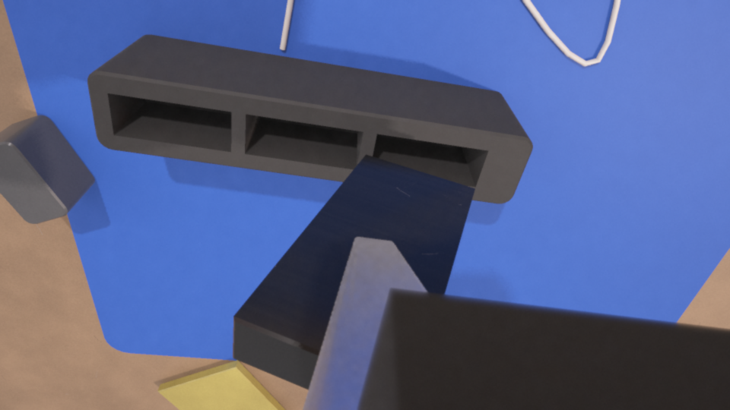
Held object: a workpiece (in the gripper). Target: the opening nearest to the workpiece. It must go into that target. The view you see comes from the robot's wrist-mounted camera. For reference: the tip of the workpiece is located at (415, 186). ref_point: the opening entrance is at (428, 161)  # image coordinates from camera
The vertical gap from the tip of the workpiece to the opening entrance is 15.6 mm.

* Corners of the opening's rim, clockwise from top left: (376, 133), (488, 150), (475, 187), (369, 171)
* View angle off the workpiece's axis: 30.0°
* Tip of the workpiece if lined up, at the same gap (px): (433, 186)
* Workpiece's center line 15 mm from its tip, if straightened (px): (420, 215)

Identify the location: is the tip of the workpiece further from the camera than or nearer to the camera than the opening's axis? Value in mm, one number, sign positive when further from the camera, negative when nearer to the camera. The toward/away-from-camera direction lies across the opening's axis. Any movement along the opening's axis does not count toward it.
-2

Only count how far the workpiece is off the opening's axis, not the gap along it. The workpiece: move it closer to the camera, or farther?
Farther

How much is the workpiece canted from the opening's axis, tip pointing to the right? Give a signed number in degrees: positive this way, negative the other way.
17.2

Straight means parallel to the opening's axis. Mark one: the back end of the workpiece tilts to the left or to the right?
left

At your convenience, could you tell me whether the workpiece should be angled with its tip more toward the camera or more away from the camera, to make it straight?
Toward

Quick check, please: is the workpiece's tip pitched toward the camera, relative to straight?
No
